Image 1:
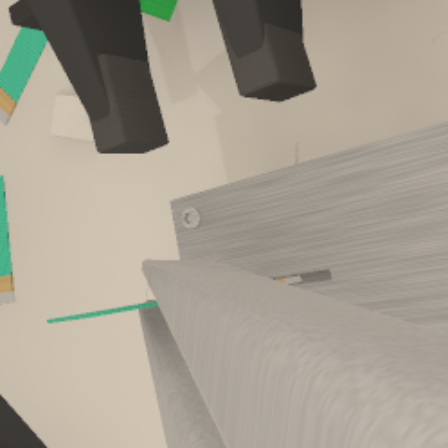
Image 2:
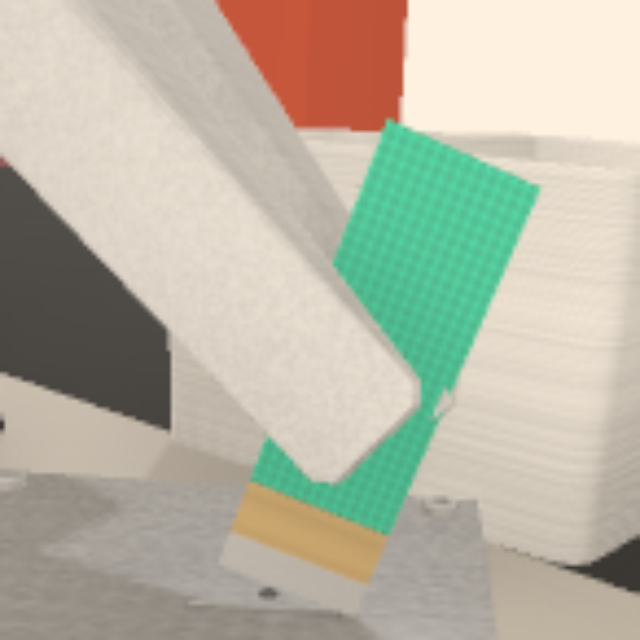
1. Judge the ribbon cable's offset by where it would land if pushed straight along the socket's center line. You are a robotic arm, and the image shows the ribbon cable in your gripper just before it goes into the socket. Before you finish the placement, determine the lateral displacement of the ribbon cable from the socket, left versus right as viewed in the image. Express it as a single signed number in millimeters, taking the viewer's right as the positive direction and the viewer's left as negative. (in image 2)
+2 mm
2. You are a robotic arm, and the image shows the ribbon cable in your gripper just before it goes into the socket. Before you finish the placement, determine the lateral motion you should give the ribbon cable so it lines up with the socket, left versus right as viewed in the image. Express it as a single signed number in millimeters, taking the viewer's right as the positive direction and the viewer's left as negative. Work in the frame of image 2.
-2 mm
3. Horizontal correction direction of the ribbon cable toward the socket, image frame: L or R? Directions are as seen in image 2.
L
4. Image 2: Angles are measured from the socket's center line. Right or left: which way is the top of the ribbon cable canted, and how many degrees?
Right, 19.5 degrees
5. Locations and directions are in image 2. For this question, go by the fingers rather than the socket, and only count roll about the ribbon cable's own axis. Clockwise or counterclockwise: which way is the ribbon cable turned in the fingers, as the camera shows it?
counterclockwise
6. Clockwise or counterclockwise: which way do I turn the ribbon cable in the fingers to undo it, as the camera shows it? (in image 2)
clockwise
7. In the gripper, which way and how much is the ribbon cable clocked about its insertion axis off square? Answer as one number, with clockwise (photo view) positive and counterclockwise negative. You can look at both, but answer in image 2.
-27.0°
